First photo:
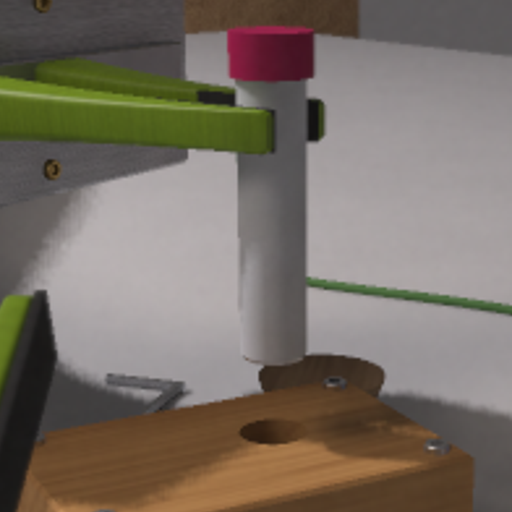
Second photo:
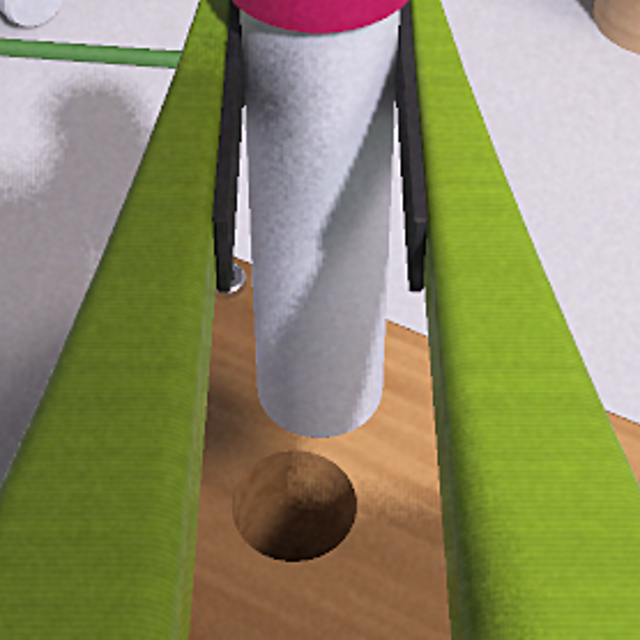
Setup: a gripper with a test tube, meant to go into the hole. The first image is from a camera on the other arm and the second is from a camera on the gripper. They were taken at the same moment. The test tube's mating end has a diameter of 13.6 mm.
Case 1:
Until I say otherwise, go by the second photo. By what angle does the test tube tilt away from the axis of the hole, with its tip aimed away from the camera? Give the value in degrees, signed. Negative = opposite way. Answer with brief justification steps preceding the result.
Tip at [320, 390]
50 mm back along its center line: [320, 28]
If it were straight, that would be at [320, 28]
The difference has a component of 0.0 px further from the camera
At about 7.11 px/mm, that's 0.0 / 7.11 = 0.0 mm
Its tail end leans asin(0.0 / 50) = 0° that way
Final answer: 0
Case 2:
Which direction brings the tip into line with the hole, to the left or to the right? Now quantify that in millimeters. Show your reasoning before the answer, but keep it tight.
Tip at [320, 390], hole at [294, 504]
Gap along the axis ≈ 18.0 mm
Pushed straight in, it lands at [320, 486]
Its miss has a component of 25.7 px to the right
Scale that way ≈ 8.64 px/mm
Offset = 25.7 / 8.64 = 3.0 mm
Final answer: 3.0 mm left
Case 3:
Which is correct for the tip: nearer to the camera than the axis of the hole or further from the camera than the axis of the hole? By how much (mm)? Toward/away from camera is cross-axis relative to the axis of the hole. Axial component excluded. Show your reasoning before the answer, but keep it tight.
The second photo: tip at [320, 390], hole at [294, 504]
The first photo: tip at [274, 355], hole at [273, 431]
Let g be the gap along the axis, d the offset away from the second photo's camera, and s the offset to the right in the second photo
s ≈ 3.0 mm
In the second photo it looks 11.6 mm out along the axis: 0.54 g + 0.84 d - 0.01 s = 11.6
In the first photo it looks 15.3 mm out along the axis: 0.93 g - 0.21 d - 0.31 s = 15.3
Solving: g = 18.0 mm, d = 2.3 mm
Final answer: 2.3 mm further
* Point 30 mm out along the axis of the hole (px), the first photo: [272, 293]
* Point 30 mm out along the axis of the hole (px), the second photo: [291, 335]
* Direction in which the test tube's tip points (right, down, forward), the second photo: [0.00, 0.79, 0.61]
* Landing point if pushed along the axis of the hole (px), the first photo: [274, 438]
